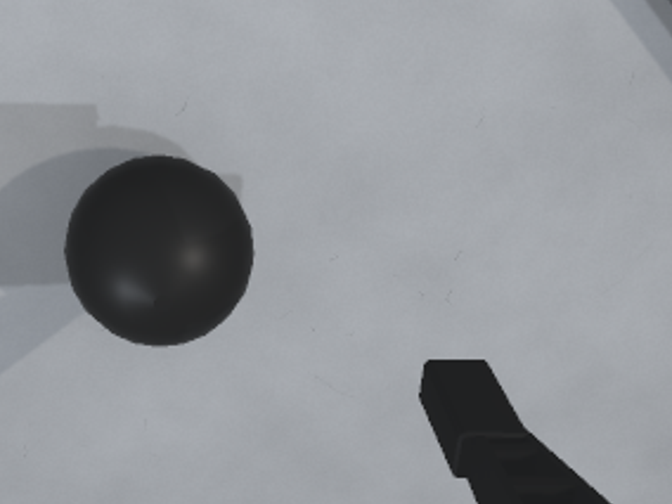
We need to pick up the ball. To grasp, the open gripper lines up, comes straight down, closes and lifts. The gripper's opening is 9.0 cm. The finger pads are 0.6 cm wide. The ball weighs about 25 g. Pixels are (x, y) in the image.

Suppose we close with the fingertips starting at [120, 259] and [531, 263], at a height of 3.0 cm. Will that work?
No
